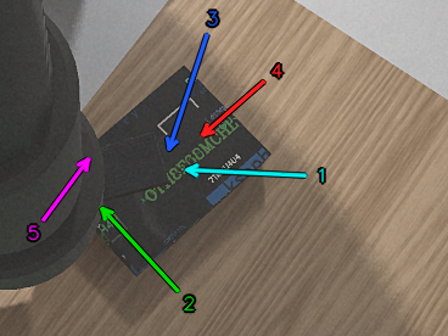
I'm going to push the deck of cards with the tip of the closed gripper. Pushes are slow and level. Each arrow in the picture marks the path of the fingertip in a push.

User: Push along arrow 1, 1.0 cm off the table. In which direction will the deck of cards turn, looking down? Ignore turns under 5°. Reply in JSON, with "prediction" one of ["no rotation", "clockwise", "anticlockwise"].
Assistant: {"prediction": "anticlockwise"}
